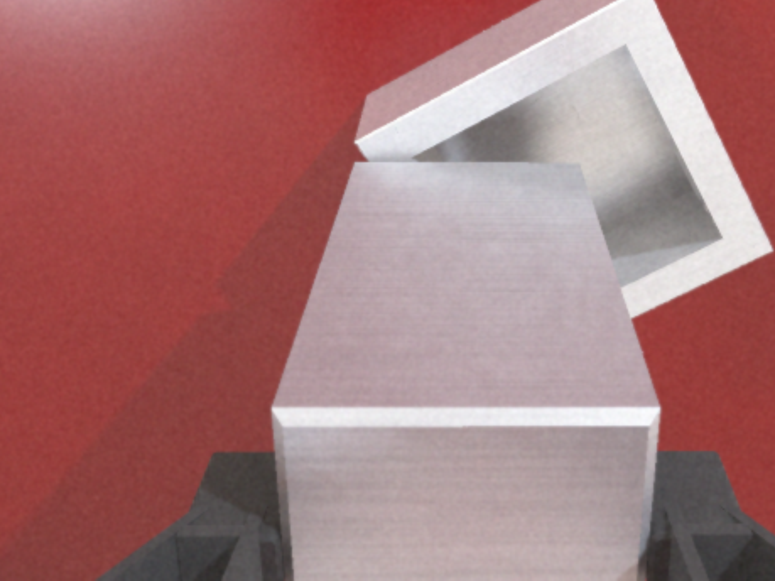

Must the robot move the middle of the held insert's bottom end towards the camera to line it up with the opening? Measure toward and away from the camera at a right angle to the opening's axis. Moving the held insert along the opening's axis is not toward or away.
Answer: yes
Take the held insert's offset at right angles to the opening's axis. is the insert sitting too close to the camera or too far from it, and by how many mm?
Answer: too far from the camera, 7.6 mm
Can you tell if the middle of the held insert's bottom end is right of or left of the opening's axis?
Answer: left
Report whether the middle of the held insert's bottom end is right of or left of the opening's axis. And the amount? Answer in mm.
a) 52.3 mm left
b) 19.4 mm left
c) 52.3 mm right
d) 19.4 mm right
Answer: b
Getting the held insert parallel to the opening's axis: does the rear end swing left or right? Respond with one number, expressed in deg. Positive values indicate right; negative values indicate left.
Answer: 1
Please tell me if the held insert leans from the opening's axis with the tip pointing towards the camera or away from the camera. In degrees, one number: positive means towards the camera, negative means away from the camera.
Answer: -2
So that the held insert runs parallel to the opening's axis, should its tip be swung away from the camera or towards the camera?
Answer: towards
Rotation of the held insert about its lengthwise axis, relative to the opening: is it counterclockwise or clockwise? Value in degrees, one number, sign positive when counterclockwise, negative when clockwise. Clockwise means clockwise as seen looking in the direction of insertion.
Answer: -29
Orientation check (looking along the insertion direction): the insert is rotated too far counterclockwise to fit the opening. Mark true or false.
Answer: False
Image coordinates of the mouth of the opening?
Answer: [570, 199]
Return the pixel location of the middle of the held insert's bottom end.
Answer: [467, 261]
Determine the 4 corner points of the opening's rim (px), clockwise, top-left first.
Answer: [411, 157], [626, 43], [723, 238], [522, 336]
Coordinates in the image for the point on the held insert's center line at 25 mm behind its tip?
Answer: [466, 333]
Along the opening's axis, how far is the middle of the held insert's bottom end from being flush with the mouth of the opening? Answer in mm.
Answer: 2.1 mm
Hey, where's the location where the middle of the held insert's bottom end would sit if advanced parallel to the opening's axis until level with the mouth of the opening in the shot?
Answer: [466, 255]
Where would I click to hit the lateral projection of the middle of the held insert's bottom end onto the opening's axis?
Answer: [572, 204]
